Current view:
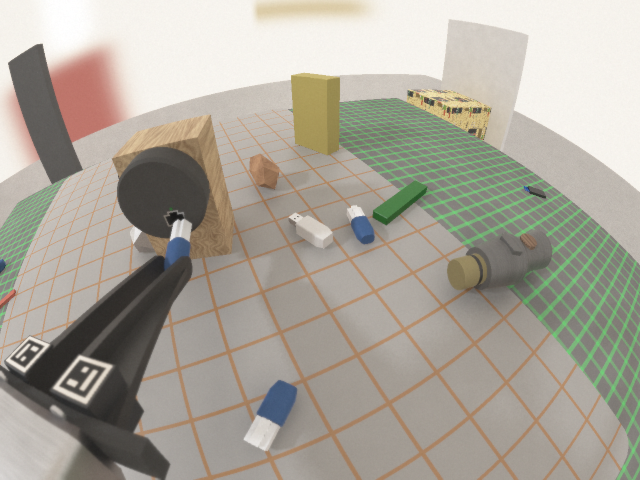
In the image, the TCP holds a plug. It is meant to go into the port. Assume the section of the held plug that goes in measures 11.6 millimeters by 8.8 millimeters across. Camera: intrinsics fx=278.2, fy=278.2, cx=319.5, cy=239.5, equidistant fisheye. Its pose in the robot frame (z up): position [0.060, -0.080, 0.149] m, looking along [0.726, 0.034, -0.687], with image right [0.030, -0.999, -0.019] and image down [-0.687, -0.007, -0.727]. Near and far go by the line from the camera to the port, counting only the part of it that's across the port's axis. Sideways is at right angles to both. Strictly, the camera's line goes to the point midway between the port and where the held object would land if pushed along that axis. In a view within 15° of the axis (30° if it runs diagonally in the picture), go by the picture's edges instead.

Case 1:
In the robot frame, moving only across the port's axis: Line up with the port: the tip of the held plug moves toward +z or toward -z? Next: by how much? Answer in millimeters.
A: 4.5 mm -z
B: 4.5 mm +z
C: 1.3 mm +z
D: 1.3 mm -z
B
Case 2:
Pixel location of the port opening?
[175, 219]
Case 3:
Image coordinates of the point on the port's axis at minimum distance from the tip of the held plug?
[175, 220]
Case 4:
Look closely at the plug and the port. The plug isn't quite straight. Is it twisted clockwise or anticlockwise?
anticlockwise
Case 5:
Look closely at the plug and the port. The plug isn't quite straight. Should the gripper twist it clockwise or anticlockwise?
clockwise
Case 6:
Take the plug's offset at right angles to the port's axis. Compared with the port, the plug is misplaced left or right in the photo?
Right
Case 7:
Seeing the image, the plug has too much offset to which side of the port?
The right
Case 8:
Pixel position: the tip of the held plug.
[182, 225]
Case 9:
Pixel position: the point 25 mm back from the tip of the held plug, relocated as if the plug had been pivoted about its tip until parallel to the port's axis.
[174, 253]
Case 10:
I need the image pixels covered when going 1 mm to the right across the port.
1.5
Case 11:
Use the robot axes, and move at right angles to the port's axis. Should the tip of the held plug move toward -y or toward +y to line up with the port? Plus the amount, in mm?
+y, 3.4 mm
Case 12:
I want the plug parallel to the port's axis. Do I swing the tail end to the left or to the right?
left
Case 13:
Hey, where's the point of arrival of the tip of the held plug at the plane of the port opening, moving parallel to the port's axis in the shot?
[182, 224]
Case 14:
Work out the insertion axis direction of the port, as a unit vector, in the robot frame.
[0.98, 0.20, 0.00]
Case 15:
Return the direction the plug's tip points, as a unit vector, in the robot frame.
[0.97, 0.20, 0.15]
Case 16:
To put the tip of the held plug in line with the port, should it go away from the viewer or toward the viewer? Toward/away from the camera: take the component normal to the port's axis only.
toward
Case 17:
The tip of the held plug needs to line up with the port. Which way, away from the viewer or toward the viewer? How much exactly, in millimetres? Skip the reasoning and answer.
toward, 1.8 mm
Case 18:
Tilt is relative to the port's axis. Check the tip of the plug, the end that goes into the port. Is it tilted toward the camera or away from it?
Toward the camera
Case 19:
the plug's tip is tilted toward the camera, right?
yes
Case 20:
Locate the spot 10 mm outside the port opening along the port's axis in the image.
[172, 229]
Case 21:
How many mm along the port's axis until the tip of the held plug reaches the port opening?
1.1 mm
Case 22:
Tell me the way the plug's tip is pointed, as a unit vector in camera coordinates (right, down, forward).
[-0.17, -0.78, 0.60]
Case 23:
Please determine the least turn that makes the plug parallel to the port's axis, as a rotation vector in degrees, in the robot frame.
[-2, 9, 0]
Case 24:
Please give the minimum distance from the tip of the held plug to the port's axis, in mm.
5.7 mm
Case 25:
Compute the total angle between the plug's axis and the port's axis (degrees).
8.9°
